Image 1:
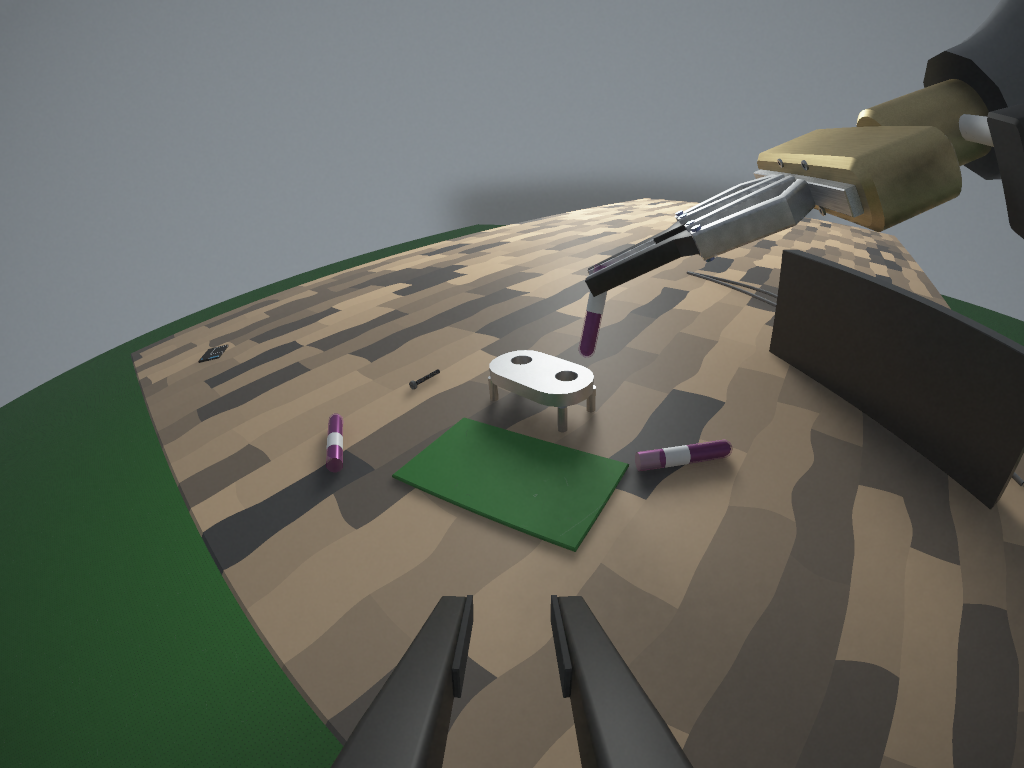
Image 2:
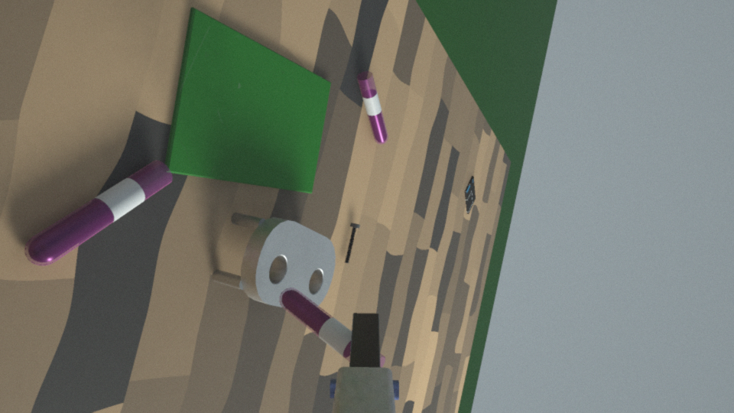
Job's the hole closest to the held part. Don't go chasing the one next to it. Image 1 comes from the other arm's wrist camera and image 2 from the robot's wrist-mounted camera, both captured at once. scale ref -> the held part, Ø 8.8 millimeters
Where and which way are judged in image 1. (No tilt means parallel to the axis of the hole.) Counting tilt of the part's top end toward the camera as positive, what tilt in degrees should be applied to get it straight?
13.6°

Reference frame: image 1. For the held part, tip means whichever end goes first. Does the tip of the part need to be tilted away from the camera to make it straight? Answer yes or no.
yes

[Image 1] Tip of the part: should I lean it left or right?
Right.

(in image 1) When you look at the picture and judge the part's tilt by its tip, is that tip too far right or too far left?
The tip is too far left.

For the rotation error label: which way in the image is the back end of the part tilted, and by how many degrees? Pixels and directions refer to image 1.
Right, 12.1°

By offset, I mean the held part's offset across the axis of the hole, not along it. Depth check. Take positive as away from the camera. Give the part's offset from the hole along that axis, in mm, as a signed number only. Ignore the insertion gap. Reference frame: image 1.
+2.9

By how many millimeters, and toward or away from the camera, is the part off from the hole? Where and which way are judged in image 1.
2.9 mm away from the camera.

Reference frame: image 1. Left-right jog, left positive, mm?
9.9 mm
